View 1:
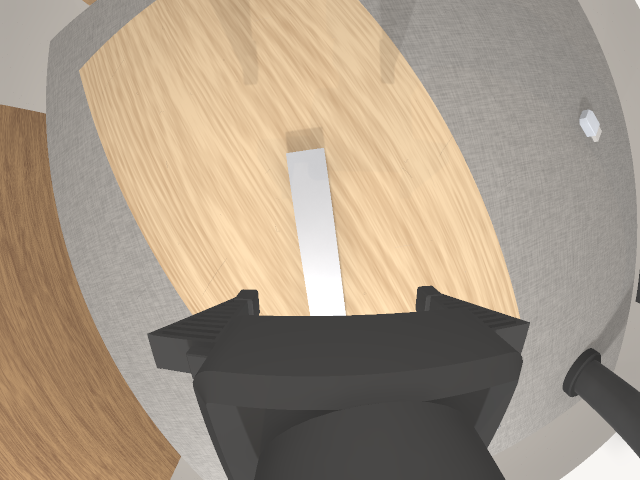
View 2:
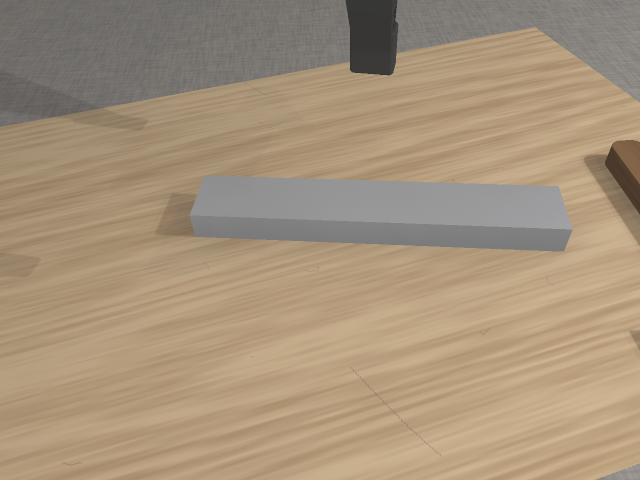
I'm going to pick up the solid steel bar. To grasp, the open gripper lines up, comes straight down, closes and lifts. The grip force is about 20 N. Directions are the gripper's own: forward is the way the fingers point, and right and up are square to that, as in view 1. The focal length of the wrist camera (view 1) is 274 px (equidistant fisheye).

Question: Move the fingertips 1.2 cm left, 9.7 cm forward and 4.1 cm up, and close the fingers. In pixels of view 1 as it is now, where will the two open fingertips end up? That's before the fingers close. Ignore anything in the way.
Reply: [267, 210] and [366, 209]

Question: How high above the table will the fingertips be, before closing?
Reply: 0.8 cm

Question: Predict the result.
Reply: It swings in the fingers, since they grip too far from its center of mass.
